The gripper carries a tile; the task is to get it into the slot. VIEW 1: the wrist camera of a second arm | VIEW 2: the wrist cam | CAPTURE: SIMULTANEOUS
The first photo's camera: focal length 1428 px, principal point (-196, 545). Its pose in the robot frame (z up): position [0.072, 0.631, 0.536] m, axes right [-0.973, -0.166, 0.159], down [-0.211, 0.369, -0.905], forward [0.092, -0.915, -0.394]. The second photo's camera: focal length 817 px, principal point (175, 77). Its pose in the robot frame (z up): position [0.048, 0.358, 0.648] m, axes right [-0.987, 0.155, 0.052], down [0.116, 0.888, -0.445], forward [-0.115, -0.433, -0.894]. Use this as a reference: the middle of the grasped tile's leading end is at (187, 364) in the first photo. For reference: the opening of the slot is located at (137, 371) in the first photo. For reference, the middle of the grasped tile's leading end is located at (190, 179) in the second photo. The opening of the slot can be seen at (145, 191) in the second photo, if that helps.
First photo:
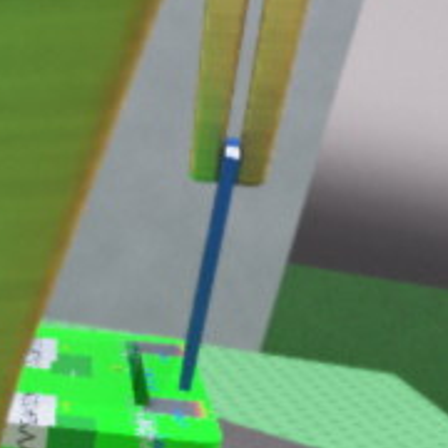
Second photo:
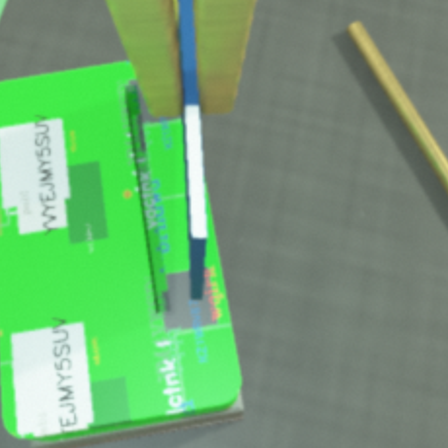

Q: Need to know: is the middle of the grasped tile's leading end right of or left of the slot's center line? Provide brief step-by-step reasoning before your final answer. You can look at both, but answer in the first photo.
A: Leading end at (187, 364), slot at (137, 371)
Gap along the axis ≈ 2.8 mm
Pushed straight in, it lands at (185, 375)
Its miss has a component of 49.0 px right
Scale that way ≈ 4.34 px/mm
Offset = 49.0 / 4.34 = 11.3 mm
Final answer: right

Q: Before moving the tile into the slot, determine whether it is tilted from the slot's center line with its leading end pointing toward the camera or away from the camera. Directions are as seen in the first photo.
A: toward

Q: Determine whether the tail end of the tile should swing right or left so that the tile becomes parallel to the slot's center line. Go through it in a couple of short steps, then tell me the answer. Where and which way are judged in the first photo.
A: Leading end at (187, 364)
30 mm back along its center line: (214, 235)
If it were straight, that would be at (208, 235)
The difference has a component of 5.4 px right
At about 4.54 px/mm, that's 5.4 / 4.54 = 1.2 mm
Its tail end leans asin(1.2 / 30) = 2° that way, so its leading end points left
Final answer: left

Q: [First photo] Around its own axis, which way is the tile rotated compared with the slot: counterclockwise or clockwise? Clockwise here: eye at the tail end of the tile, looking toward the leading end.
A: clockwise
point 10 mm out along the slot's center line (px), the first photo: (143, 329)
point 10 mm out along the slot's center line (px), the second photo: (142, 178)
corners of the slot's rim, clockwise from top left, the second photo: (123, 86), (136, 84), (171, 310), (155, 313)
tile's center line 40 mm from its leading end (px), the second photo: (190, 110)
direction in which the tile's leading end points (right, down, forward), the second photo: [0.01, 0.46, 0.89]
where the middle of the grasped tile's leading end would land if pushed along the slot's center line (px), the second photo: (190, 183)
